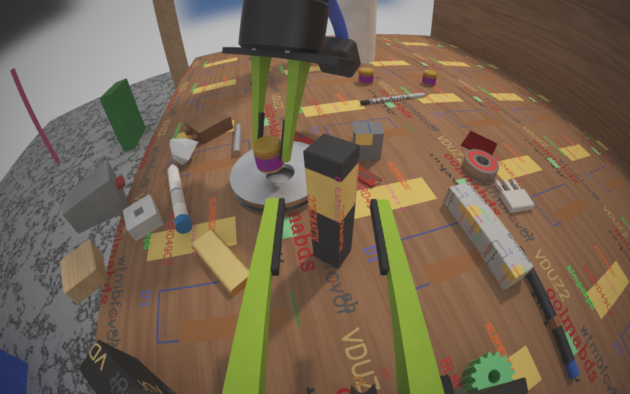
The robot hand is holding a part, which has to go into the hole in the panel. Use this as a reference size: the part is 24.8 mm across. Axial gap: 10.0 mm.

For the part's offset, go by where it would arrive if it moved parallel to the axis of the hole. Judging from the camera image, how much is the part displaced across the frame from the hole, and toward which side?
6.8 mm toward the left

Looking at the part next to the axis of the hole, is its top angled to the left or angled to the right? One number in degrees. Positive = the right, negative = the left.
0
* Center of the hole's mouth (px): [279, 172]
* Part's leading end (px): [270, 165]
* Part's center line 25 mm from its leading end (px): [266, 142]
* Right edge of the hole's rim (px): [294, 169]
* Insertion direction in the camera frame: [0.04, 0.69, 0.72]
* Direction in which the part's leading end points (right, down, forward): [0.04, 0.69, 0.72]
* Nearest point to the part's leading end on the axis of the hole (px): [278, 164]
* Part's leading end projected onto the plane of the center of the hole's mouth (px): [272, 174]
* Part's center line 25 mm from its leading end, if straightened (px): [266, 142]
